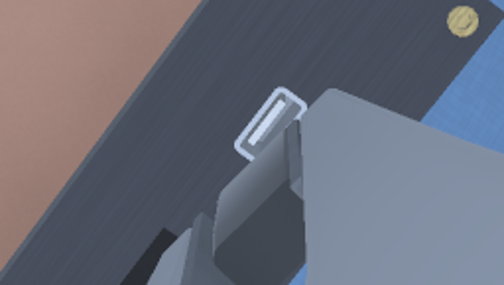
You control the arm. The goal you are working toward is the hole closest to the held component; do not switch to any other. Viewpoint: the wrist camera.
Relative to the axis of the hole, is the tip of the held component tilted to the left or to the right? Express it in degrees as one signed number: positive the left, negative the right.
0.0
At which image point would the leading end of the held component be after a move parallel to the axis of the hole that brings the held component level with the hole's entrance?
(274, 121)
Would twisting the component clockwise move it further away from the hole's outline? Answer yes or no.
Yes
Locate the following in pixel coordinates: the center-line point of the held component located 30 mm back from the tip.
(276, 224)
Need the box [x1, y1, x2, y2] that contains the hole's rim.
[238, 91, 302, 161]
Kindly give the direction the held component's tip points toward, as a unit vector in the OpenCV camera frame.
[0.00, -0.22, 0.98]
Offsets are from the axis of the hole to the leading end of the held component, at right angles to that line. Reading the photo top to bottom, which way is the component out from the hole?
Toward the top
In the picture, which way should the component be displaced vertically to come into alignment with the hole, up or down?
Down
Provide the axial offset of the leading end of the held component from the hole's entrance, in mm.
21.5 mm
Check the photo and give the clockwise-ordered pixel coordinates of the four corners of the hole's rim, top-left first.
(280, 91), (302, 107), (260, 161), (238, 145)
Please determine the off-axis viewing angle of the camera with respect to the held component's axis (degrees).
16.7°
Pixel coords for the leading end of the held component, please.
(275, 157)
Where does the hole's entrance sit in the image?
(270, 126)
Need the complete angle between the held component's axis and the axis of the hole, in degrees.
0.0°
